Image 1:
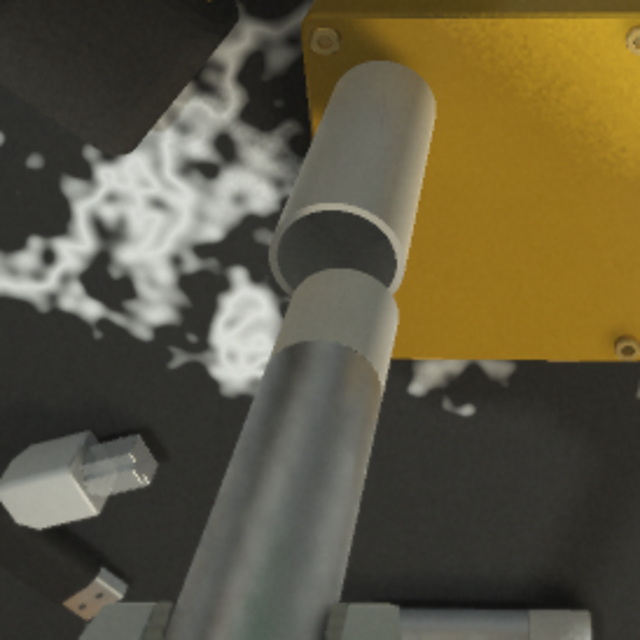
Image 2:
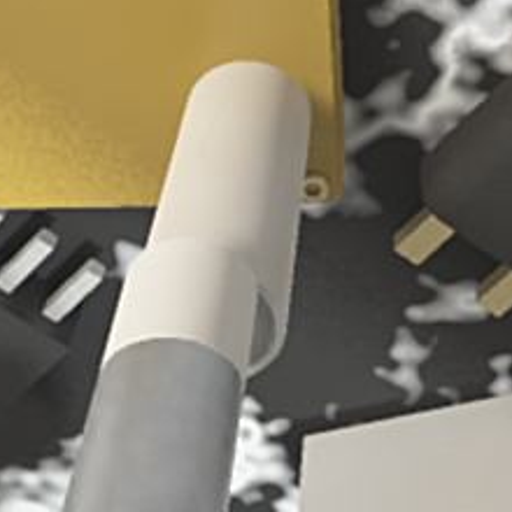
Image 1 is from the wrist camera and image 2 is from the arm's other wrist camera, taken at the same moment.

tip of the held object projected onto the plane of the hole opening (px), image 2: [194, 277]
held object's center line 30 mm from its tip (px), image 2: [154, 471]
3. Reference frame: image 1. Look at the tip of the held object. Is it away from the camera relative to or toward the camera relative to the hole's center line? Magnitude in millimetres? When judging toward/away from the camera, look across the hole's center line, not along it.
away, 9 mm
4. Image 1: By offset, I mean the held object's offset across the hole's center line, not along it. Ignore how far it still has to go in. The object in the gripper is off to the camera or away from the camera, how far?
Away from the camera, 9 mm.
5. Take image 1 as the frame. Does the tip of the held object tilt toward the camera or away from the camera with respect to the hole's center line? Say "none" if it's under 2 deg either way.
none
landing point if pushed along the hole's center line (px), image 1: [346, 305]
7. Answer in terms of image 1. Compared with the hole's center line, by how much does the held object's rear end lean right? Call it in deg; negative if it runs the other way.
-0.7
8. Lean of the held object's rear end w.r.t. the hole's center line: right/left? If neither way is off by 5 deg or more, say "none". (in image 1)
none
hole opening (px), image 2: [207, 326]
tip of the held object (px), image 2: [192, 286]
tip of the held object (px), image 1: [344, 311]
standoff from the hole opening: 2 mm
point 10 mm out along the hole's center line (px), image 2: [196, 380]
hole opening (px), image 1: [336, 260]
